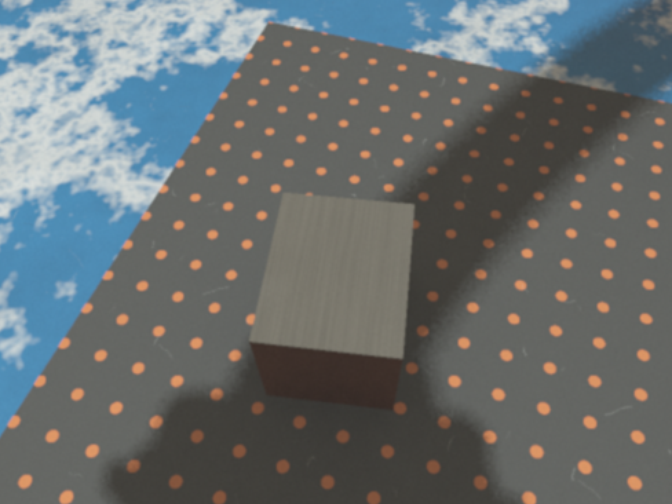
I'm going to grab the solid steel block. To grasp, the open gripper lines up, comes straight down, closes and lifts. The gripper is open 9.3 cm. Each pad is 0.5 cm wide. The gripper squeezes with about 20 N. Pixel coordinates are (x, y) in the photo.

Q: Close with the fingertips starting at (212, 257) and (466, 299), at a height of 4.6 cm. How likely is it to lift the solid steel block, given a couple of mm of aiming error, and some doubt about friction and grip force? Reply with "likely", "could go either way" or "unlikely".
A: could go either way
